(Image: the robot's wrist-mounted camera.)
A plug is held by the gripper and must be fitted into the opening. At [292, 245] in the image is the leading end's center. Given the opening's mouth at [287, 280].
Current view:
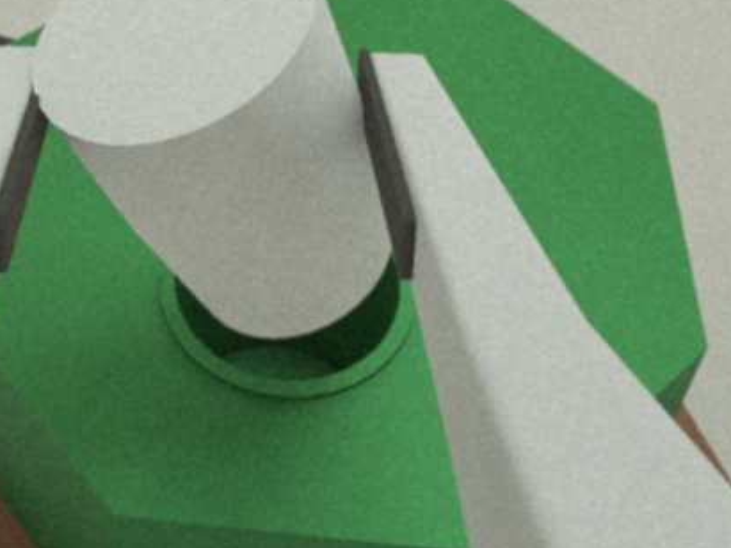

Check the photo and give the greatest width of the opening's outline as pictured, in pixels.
226 px
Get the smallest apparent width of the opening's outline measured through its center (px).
188 px
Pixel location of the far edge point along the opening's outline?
[295, 192]
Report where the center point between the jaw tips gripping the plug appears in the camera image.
[207, 70]
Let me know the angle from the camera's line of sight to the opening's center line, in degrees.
36°
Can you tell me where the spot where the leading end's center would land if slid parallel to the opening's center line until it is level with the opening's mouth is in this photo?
[284, 330]
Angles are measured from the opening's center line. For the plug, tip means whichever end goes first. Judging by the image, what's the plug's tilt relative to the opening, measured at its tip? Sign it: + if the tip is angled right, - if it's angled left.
21°
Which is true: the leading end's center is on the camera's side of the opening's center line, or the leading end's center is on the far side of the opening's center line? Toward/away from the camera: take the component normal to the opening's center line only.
camera's side
